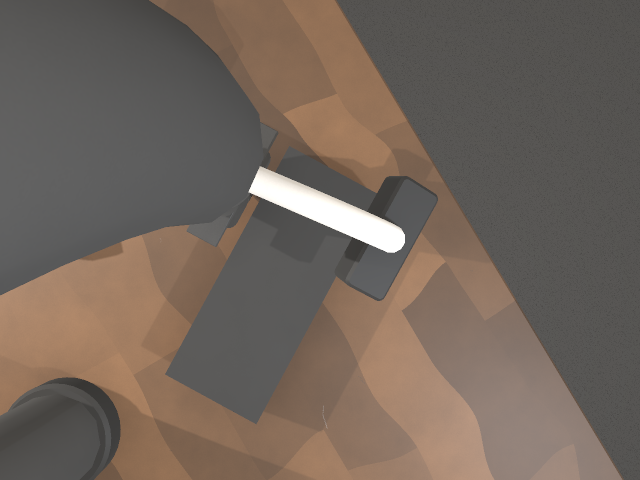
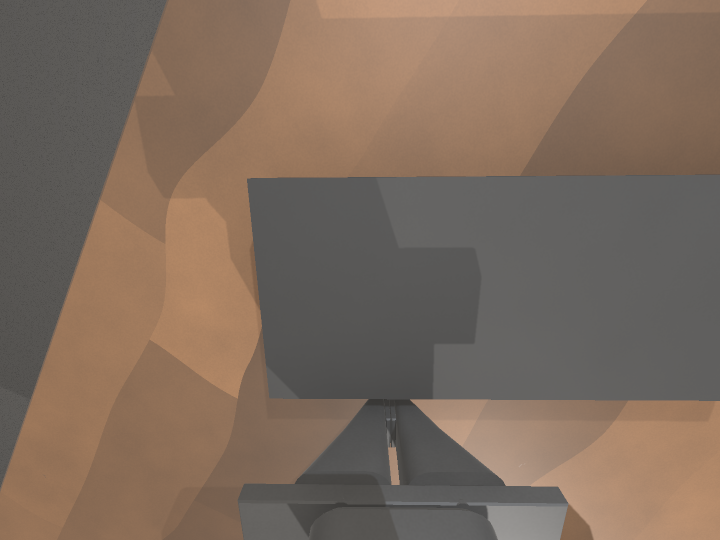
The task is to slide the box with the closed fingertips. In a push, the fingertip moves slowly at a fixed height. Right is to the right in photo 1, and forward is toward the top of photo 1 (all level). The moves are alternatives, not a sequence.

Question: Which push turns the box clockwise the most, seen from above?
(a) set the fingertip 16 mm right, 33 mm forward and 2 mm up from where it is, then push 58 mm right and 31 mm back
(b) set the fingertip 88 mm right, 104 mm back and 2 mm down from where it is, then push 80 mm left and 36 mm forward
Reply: (a)

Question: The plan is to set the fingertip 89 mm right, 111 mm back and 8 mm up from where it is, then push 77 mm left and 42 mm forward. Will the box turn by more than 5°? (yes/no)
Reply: no

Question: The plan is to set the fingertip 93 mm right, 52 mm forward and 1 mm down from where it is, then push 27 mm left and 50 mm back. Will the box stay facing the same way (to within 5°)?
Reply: Yes.

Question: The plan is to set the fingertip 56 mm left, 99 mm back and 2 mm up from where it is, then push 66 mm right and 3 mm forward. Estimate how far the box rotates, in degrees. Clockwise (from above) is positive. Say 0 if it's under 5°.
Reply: -13

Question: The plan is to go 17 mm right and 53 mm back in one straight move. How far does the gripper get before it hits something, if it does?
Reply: About 12 mm
